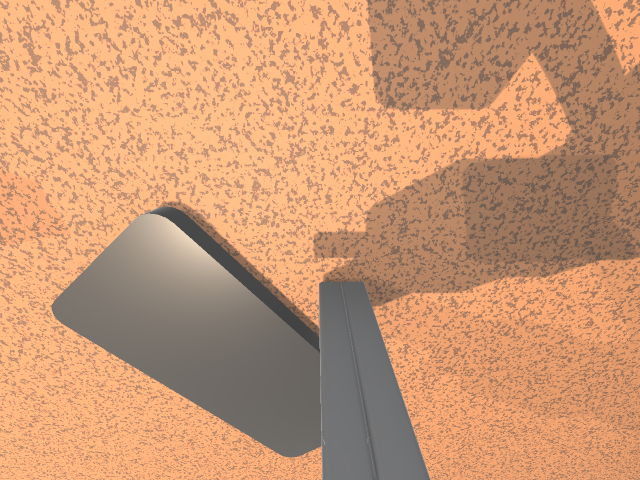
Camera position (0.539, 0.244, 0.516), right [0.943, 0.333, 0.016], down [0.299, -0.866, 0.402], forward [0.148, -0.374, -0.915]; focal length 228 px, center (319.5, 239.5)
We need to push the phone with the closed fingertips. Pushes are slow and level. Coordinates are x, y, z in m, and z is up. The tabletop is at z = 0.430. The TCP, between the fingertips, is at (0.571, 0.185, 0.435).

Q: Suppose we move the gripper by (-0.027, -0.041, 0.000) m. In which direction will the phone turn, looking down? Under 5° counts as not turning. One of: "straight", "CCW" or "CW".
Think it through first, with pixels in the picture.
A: The push goes from (340, 302) to (259, 352).
In the picture, it goes mostly left.
The center of mass is at (244, 362).
The push's line passes through the center of mass.
Pushing left, through the center of mass, slides it with almost no turn.
Answer: straight
